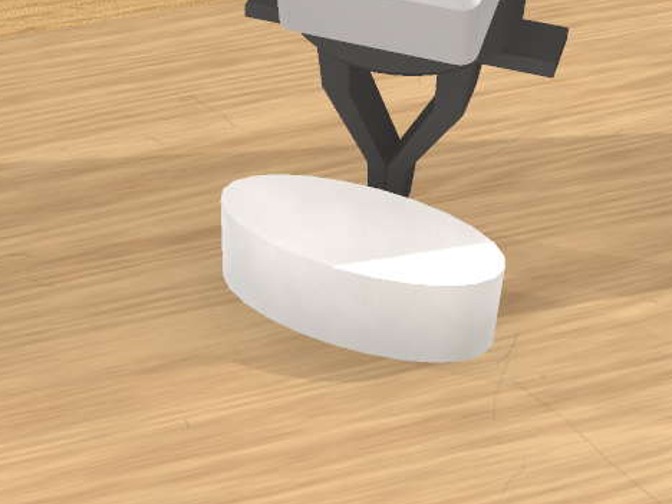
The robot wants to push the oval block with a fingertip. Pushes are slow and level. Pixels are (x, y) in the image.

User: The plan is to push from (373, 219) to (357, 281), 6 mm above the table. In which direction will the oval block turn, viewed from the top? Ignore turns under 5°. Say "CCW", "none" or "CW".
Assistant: none
